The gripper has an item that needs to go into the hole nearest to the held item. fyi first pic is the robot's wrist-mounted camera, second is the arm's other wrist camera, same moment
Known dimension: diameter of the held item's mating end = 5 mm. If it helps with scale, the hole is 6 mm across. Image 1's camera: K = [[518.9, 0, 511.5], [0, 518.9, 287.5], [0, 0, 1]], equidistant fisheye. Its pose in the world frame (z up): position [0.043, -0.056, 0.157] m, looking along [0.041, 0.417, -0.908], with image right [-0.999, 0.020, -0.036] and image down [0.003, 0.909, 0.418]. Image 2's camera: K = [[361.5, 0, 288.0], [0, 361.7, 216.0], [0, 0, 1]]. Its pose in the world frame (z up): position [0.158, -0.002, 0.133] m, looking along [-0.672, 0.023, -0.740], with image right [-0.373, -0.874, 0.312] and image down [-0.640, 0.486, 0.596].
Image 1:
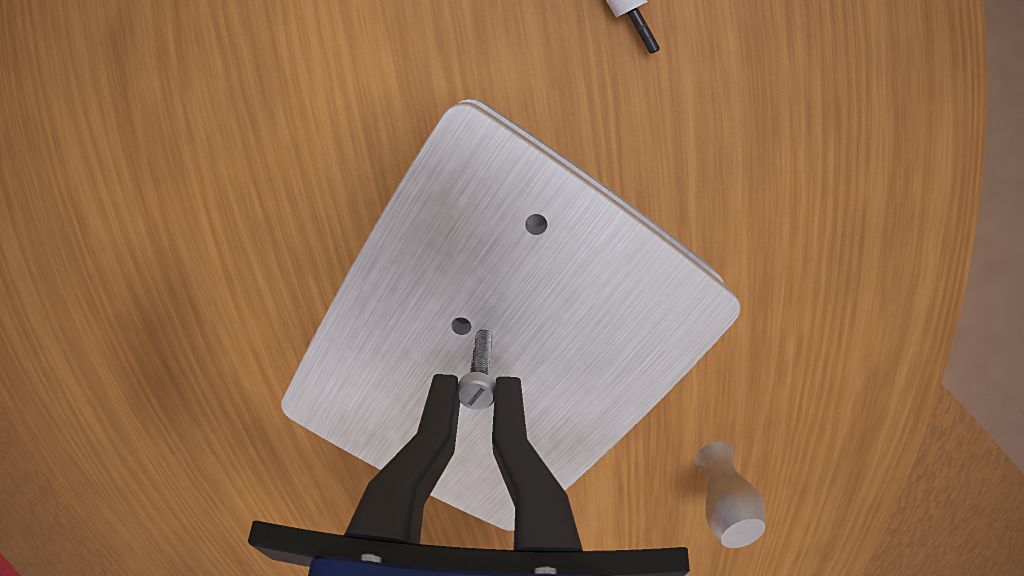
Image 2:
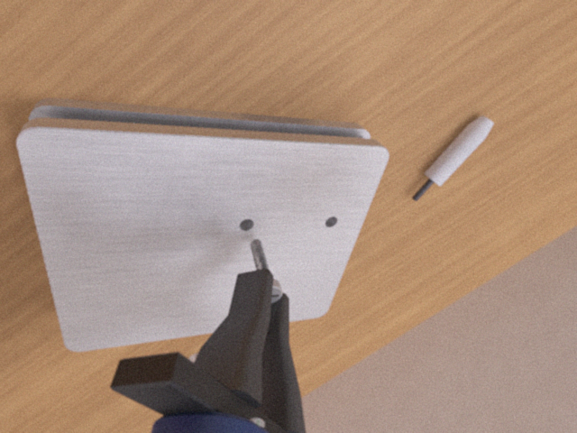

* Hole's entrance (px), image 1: (461, 326)
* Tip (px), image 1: (484, 335)
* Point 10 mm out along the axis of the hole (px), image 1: (456, 343)
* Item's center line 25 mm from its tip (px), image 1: (476, 391)
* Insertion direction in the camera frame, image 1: [0.04, -0.42, 0.91]
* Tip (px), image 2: (255, 243)
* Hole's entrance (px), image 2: (246, 225)
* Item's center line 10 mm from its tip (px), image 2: (260, 260)
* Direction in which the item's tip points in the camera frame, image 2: [-0.25, -0.63, 0.74]
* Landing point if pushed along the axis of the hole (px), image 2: (253, 236)
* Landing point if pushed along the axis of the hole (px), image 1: (485, 328)

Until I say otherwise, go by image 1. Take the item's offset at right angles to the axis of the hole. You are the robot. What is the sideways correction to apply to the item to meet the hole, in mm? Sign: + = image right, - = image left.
-7 mm

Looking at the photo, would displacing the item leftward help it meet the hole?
Yes

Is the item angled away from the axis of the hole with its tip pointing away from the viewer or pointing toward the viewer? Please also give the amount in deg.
Toward, 4 degrees

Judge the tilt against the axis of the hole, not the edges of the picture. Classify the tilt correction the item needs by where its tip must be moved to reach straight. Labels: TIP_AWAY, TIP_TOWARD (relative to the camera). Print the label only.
TIP_AWAY
